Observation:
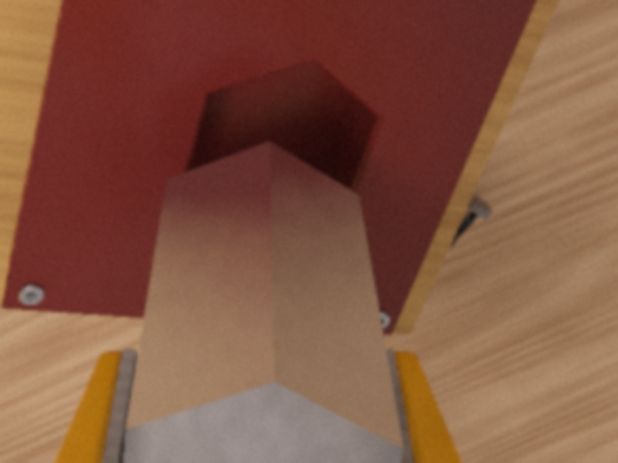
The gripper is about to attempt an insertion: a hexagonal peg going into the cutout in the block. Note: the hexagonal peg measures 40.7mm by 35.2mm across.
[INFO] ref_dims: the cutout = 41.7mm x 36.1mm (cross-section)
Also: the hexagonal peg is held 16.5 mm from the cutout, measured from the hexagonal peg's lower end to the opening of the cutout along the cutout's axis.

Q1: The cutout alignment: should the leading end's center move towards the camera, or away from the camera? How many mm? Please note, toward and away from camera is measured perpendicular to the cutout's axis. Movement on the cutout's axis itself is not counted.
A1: 3.2 mm towards

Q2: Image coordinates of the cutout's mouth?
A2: (283, 150)

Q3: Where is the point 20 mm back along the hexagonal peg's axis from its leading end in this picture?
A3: (257, 317)

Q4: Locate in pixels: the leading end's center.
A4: (257, 230)

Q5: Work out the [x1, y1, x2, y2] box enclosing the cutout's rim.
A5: [189, 67, 375, 226]

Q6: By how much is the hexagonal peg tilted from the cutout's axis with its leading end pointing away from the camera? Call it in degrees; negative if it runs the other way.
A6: 2

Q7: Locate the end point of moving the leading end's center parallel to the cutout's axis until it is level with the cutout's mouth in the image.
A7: (244, 174)

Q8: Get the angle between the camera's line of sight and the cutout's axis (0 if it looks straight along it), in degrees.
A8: 39

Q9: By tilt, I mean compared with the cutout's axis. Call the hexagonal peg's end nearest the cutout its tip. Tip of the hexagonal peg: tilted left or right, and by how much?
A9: Right by 9°

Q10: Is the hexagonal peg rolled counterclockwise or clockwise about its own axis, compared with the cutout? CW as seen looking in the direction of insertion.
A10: counterclockwise

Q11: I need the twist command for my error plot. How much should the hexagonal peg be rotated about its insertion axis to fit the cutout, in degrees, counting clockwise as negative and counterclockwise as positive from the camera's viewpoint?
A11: -9°

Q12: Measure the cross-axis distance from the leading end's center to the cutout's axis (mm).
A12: 9.5

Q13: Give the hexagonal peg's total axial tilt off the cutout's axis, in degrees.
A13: 9
